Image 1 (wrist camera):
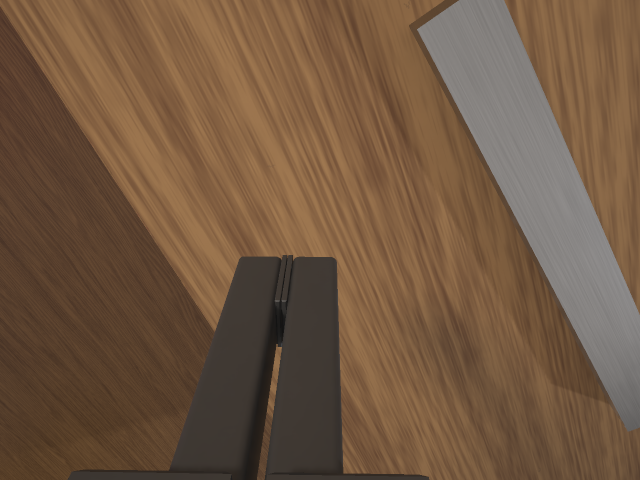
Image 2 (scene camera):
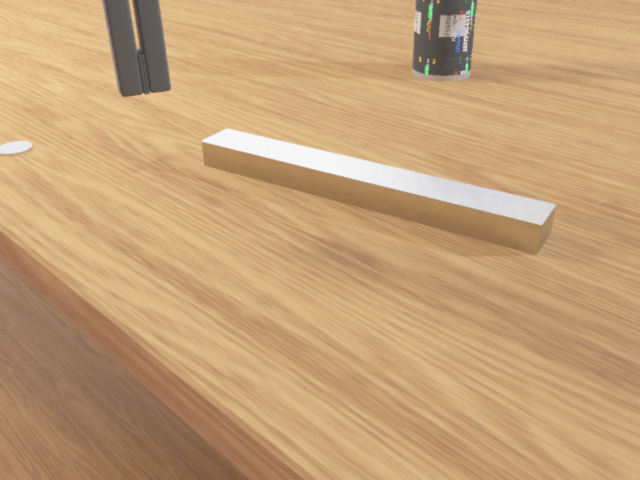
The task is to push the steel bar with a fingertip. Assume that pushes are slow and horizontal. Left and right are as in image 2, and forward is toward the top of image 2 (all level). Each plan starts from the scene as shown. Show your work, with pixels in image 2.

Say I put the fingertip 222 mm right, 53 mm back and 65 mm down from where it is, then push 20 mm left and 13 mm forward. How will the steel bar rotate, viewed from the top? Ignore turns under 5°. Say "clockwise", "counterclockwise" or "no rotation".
Center of mass: [358, 182]
Path: [589, 244] to [539, 232]
The line of the push goes through the center of mass.
That leaves almost no lever to turn it.
Answer: no rotation

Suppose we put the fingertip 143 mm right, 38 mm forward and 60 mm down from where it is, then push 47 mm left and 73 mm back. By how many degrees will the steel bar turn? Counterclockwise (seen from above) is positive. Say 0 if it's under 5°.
Center of mass: [358, 182]
Path: [407, 162] to [333, 221]
Looking along the push, its line passes 15 mm left of the center of mass.
Pushing on the left turns it clockwise.
Answer: -37

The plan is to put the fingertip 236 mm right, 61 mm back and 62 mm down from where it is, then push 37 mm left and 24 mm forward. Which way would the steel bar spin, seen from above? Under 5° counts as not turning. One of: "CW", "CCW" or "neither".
Center of mass: [358, 182]
Path: [624, 246] to [534, 223]
Looking along the push, its line passes 1 mm right of the center of mass.
That leaves almost no lever to turn it.
Answer: neither
